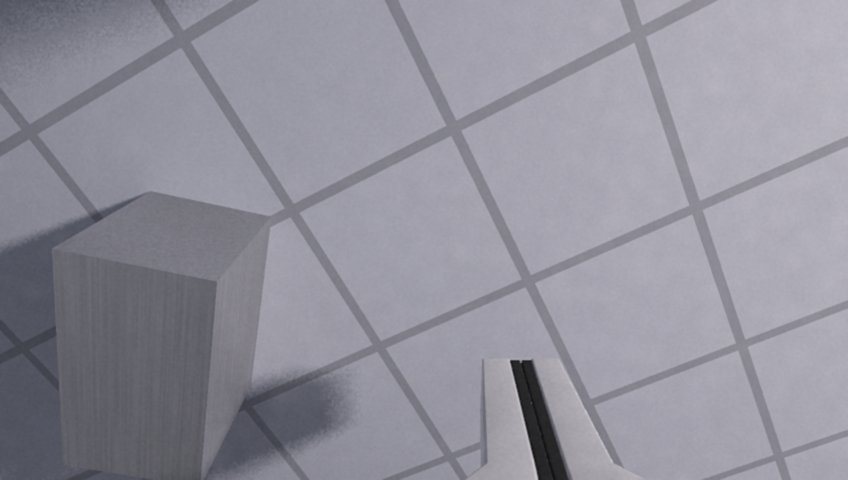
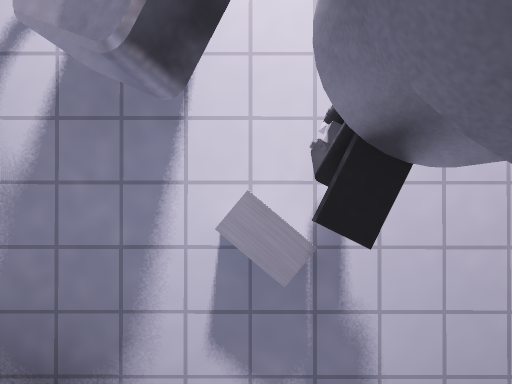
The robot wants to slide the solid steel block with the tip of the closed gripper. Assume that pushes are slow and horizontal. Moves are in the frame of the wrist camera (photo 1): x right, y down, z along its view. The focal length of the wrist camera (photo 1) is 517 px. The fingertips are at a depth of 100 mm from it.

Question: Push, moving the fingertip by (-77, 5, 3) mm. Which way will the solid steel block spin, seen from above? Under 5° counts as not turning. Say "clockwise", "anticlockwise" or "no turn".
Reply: clockwise
